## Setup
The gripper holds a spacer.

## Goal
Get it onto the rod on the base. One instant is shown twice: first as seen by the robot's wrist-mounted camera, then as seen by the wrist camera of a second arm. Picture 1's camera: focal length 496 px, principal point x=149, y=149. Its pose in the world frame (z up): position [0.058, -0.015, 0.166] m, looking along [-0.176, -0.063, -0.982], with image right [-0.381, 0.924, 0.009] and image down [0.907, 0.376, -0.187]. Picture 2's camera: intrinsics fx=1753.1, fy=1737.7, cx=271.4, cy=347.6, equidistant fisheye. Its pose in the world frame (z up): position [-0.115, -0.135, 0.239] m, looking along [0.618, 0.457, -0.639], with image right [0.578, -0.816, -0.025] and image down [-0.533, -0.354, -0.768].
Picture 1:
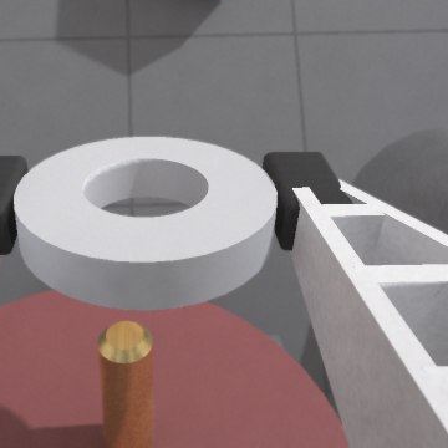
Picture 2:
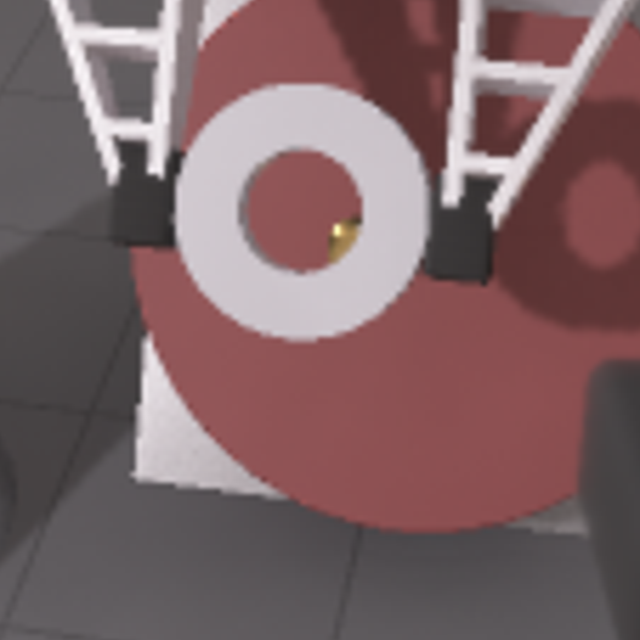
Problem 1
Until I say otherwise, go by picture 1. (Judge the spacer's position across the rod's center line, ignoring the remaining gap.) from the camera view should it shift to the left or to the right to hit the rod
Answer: to the left
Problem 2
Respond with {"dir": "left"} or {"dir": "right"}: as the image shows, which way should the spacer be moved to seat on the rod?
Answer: {"dir": "left"}
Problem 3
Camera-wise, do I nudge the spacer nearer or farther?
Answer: farther
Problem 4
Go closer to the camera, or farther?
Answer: Farther.
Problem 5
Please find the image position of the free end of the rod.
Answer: x=124, y=334
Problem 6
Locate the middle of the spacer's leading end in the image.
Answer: x=146, y=226
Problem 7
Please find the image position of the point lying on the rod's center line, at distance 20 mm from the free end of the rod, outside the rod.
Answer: x=121, y=241
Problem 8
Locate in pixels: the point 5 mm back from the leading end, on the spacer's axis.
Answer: x=145, y=196
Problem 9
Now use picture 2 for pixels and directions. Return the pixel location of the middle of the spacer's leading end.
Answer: x=308, y=210
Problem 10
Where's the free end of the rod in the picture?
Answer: x=356, y=248
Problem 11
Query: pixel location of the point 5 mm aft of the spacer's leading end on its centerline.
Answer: x=302, y=211
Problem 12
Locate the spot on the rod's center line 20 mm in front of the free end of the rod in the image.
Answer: x=338, y=252
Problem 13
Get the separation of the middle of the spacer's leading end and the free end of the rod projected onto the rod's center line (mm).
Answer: 26.6
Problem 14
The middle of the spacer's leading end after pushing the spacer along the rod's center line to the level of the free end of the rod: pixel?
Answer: x=335, y=208
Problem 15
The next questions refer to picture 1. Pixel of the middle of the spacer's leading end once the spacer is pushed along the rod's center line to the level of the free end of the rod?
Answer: x=147, y=360
